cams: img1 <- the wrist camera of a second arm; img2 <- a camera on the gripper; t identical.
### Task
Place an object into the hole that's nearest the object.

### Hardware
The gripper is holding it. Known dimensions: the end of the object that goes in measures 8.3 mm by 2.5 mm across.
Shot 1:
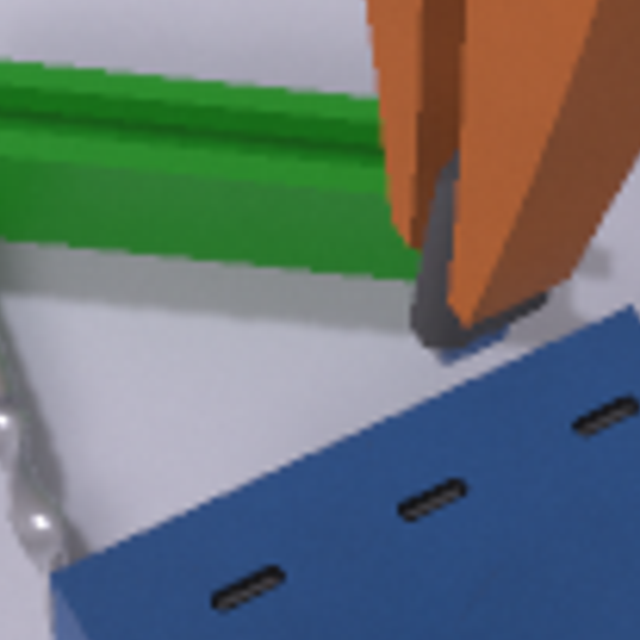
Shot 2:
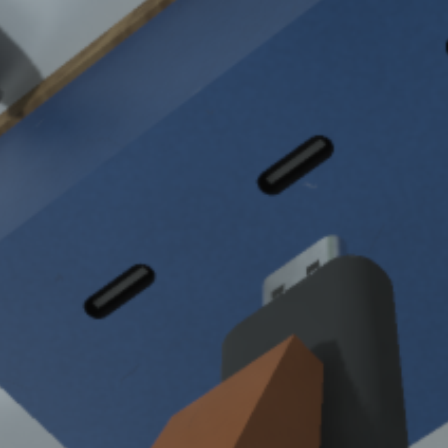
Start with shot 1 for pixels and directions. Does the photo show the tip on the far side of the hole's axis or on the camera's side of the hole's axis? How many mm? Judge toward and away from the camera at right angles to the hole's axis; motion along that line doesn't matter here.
3.3 mm to the far side
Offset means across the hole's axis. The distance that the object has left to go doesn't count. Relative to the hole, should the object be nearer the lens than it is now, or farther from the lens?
Nearer
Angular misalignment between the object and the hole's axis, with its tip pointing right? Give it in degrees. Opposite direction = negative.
-3
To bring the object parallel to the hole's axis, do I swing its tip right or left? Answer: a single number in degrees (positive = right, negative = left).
3
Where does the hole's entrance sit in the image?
(432, 499)
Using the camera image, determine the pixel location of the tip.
(471, 344)
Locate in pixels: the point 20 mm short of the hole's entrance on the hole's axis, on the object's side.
(446, 394)
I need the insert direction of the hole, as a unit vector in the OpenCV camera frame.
[-0.11, 0.69, 0.72]
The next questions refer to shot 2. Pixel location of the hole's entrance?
(295, 165)
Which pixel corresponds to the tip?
(304, 265)
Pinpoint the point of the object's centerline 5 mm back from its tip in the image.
(305, 301)
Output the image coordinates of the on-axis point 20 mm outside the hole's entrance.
(286, 273)
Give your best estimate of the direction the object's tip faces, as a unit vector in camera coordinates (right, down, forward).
[-0.04, -0.59, 0.81]
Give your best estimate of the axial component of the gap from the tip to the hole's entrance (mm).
24.5
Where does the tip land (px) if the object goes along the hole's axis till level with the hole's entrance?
(313, 132)
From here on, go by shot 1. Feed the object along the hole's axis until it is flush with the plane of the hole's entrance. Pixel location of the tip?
(453, 475)
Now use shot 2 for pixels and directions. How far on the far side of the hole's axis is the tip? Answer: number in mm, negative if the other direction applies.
-3.5
